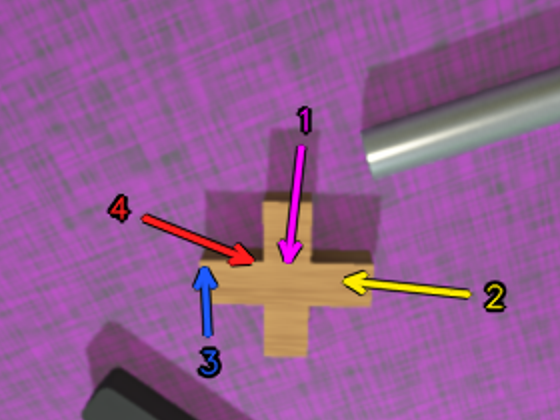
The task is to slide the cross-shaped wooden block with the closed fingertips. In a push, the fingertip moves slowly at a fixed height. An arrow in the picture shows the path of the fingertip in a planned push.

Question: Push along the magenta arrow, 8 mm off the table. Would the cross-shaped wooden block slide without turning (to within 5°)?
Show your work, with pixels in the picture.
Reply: The push goes from (301, 147) to (288, 259).
In the picture, it goes mostly down.
The center of mass is at (287, 276).
The push's line passes through the center of mass.
Pushing down, through the center of mass, slides it with almost no turn.
Answer: Yes
